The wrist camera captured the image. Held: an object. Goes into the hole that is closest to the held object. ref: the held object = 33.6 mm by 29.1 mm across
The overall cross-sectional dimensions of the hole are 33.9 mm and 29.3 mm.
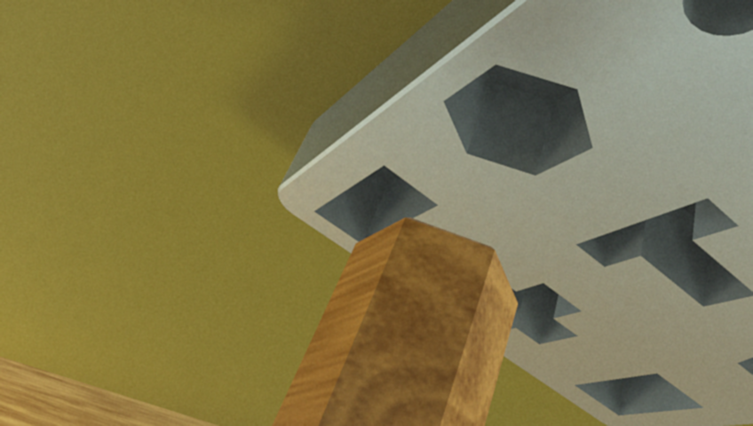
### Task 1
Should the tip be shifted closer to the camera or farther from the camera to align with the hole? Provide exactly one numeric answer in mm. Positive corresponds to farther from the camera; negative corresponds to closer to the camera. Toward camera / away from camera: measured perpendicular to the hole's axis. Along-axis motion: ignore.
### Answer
-5.2

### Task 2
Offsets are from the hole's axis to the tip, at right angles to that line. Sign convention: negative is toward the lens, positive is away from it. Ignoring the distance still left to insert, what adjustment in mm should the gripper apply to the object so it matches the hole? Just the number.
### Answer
-5.2

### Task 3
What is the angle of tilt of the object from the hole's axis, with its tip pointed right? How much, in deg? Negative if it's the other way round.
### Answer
1

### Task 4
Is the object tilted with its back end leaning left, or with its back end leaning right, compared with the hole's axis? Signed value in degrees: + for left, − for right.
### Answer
1

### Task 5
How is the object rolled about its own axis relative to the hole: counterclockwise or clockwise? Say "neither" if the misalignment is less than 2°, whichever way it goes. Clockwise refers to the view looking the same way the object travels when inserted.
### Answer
neither
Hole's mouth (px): [517, 124]
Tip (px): [437, 268]
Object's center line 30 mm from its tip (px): [386, 407]
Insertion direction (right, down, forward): [0.33, -0.78, 0.54]
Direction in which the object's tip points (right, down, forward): [0.35, -0.76, 0.55]
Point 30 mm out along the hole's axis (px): [484, 232]
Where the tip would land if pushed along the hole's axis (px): [483, 131]
